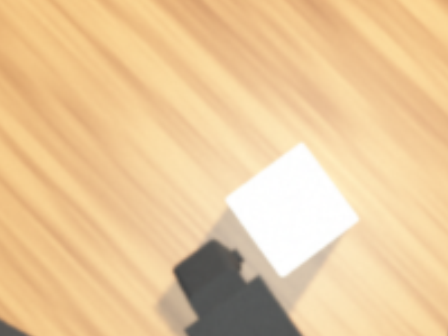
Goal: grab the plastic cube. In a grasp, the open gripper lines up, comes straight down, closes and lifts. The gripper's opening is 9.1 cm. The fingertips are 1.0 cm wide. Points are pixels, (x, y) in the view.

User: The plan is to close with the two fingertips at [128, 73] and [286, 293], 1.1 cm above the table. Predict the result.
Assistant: A finger catches its edge, and pushes it aside.
